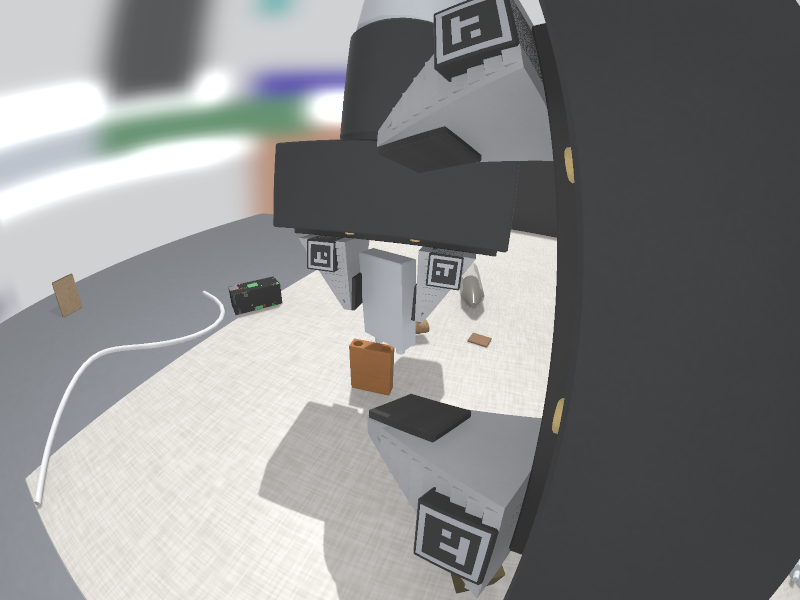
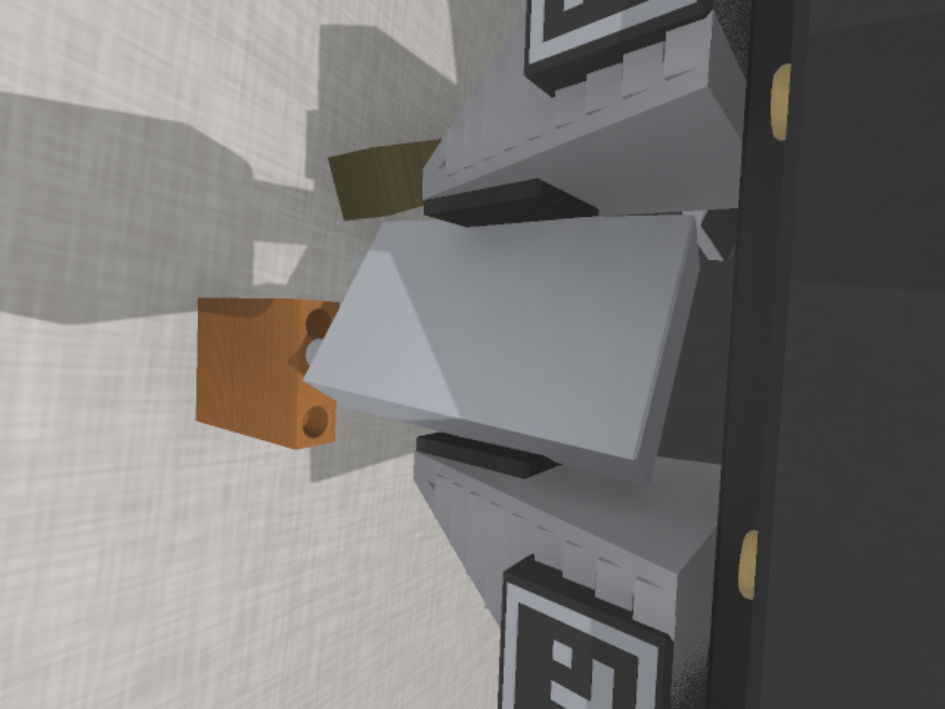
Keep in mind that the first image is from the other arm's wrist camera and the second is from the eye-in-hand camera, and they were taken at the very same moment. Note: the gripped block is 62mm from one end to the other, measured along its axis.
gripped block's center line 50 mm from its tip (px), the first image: x=386, y=274
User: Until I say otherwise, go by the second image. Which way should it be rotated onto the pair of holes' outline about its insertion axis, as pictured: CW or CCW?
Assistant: CCW
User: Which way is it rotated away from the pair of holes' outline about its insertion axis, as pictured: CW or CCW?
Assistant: CW
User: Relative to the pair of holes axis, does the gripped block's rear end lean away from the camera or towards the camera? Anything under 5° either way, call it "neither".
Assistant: neither
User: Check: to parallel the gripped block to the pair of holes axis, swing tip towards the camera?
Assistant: no
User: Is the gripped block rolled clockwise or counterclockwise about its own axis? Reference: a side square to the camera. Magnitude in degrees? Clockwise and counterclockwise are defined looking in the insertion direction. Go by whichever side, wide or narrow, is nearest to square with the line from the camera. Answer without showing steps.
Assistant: clockwise, 27°
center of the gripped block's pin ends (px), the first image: x=389, y=346
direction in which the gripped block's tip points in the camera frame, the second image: [-0.83, -0.13, 0.54]
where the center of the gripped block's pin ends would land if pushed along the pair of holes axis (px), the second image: x=327, y=309
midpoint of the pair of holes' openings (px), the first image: x=371, y=345
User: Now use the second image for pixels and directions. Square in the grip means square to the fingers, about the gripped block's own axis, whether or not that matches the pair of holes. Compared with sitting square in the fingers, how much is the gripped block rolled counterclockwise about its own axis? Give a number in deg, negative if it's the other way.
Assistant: -29
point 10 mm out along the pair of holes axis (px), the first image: x=371, y=333
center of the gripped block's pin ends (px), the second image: x=338, y=309
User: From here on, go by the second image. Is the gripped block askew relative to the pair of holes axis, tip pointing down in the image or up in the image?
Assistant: up
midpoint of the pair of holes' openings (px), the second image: x=318, y=373
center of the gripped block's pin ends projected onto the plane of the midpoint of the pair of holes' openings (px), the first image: x=389, y=350
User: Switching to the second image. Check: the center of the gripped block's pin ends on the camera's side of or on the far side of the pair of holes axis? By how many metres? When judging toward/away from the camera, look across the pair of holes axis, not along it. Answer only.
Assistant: far side, 0.0009 m
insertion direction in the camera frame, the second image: [-0.83, -0.07, 0.56]
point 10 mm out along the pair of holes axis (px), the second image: x=353, y=378
